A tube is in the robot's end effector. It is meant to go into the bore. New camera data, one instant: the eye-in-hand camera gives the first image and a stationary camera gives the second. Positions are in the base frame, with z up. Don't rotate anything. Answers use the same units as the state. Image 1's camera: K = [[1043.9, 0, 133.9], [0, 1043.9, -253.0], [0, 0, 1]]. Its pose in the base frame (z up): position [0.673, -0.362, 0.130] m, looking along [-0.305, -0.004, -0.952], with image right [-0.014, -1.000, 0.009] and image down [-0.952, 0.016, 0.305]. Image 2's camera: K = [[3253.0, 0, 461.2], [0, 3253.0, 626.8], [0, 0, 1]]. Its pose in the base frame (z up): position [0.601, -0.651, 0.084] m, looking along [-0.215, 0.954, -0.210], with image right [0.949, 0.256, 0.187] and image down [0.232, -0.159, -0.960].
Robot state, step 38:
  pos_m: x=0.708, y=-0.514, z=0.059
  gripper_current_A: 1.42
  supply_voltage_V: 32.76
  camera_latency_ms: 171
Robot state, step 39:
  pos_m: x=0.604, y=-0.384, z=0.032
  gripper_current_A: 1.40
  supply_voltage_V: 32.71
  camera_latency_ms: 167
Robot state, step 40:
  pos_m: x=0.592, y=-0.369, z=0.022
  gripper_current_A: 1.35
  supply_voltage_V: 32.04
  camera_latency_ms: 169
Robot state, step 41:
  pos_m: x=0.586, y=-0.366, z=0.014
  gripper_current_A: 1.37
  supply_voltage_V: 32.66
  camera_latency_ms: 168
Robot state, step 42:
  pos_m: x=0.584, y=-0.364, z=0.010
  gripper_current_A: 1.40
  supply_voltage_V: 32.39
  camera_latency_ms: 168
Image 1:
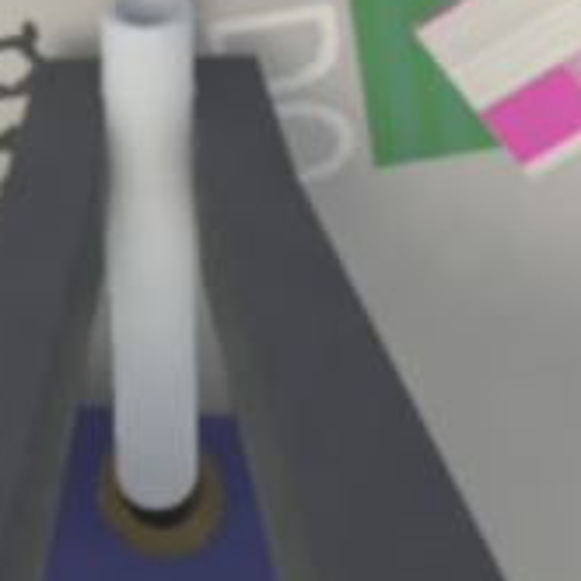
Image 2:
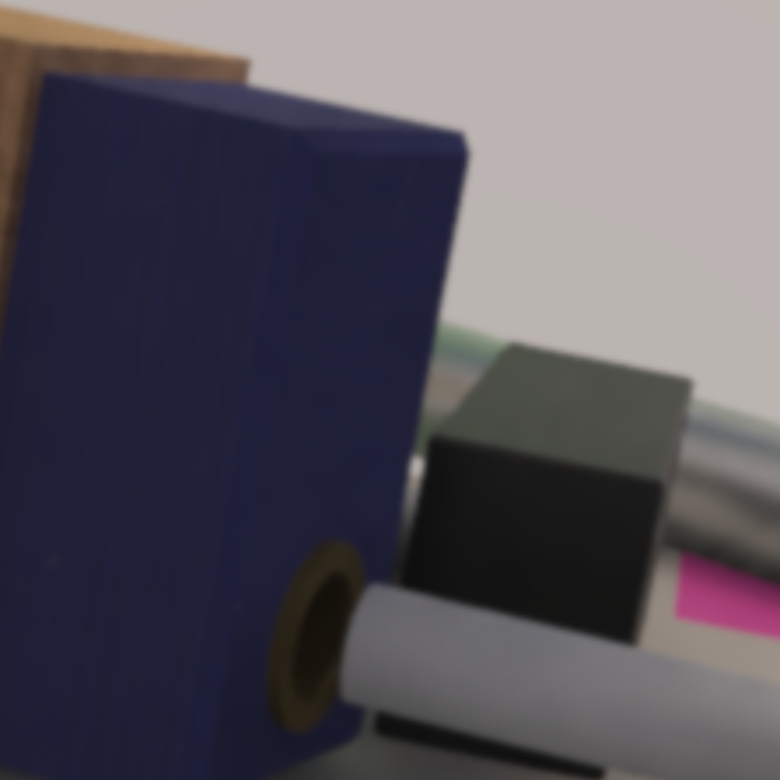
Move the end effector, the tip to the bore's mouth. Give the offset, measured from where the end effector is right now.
x=-0.004, y=-0.001, z=0.000
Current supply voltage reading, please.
32.39 V
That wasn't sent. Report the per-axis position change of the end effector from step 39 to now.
x=-0.020, y=0.020, z=-0.022
